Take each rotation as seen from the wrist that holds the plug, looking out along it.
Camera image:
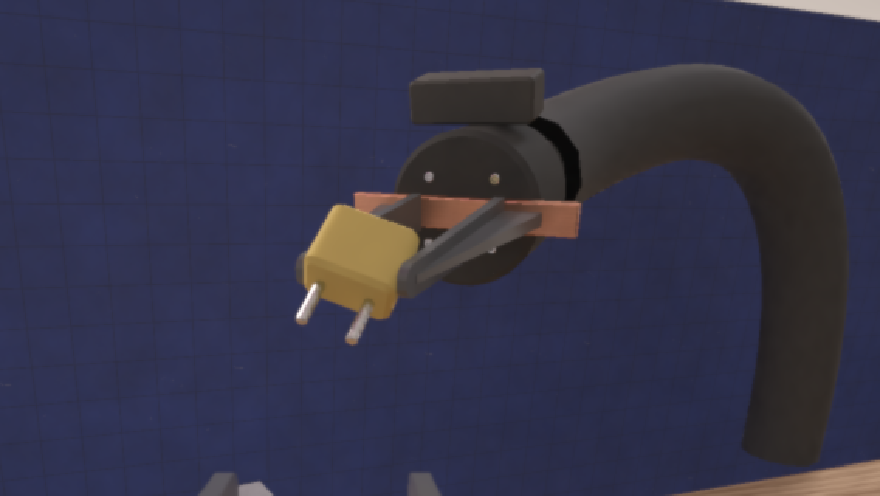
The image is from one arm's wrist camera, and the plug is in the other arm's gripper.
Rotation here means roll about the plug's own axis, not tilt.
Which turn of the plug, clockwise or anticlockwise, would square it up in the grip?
clockwise
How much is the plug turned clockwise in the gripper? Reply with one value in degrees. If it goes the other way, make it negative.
-22
